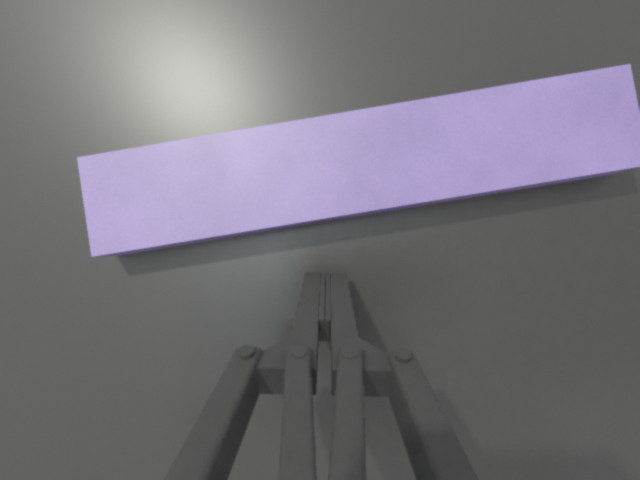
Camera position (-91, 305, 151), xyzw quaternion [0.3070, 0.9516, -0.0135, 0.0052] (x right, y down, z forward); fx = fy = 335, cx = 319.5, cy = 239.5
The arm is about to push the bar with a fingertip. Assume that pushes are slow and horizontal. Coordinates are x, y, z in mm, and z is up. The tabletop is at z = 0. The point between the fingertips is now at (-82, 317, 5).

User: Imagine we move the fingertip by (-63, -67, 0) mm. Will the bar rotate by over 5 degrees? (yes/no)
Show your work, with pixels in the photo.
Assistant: The push goes from (325, 282) to (352, 72).
In the photo, it goes mostly up.
The center of mass is at (356, 166).
The push's line passes left of the center of mass.
Pushing up, left of the center of mass, turns it clockwise.
Answer: yes
